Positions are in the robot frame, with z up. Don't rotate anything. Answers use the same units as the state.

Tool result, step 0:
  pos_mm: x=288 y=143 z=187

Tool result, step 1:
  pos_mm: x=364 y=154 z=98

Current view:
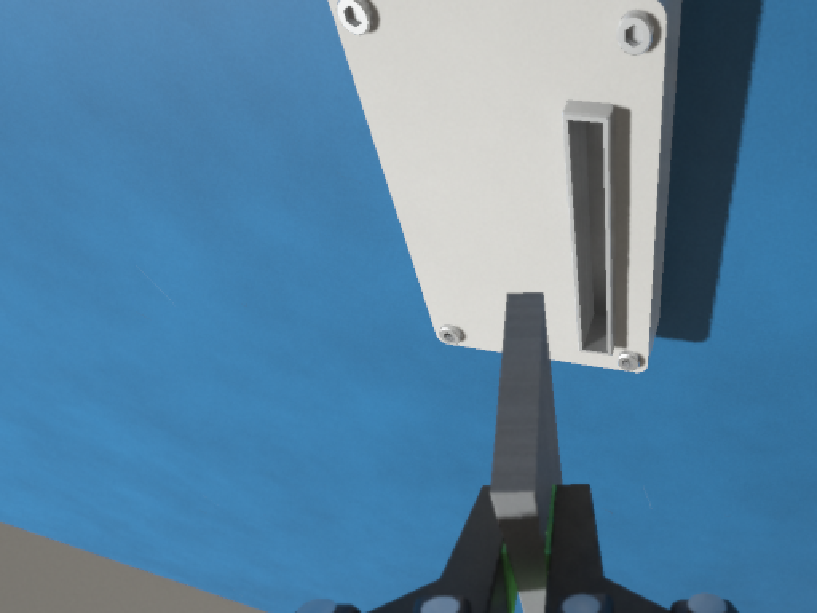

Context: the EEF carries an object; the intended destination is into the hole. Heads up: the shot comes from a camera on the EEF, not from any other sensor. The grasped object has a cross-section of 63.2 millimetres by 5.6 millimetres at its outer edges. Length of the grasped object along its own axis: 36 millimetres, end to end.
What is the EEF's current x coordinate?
364 mm
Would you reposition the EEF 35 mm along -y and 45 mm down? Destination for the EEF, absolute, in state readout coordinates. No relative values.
x=364 y=119 z=53
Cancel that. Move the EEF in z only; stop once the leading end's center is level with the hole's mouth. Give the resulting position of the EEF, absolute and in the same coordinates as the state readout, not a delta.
x=364 y=154 z=45
